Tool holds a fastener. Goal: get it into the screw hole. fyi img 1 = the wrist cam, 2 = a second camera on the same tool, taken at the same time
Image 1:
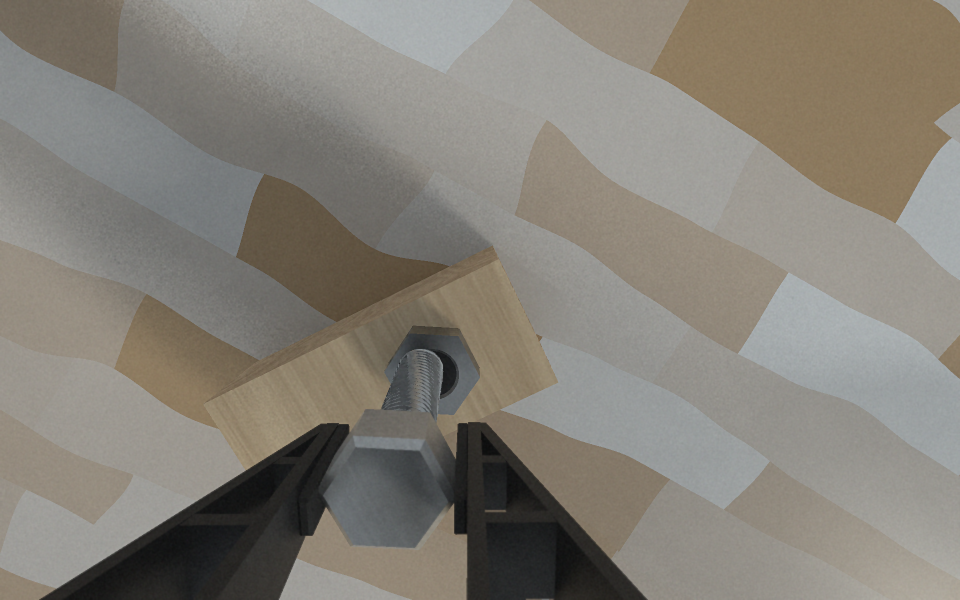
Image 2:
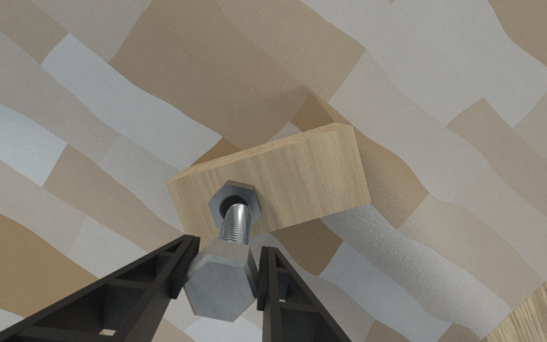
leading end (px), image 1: (421, 369)
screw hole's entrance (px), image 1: (432, 374)
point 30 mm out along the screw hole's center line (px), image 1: (422, 424)
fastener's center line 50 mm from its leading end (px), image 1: (393, 469)
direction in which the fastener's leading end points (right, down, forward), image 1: [-0.01, -0.20, 0.98]
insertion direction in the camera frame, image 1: [-0.01, -0.20, 0.98]
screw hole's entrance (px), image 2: (234, 209)
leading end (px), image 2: (239, 215)
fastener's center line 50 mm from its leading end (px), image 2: (224, 274)
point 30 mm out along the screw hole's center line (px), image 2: (225, 236)
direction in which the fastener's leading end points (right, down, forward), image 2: [-0.01, -0.20, 0.98]
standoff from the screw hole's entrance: 0.1 cm
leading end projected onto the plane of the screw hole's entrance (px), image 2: (239, 214)
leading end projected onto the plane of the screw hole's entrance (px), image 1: (421, 367)
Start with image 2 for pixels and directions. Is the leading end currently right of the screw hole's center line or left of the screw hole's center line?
right
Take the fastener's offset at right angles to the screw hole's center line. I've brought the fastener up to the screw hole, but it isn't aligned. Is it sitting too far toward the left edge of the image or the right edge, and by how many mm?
The right edge, 3 mm
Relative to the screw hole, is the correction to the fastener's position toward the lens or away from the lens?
Toward the lens
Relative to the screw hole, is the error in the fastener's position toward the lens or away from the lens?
Away from the lens
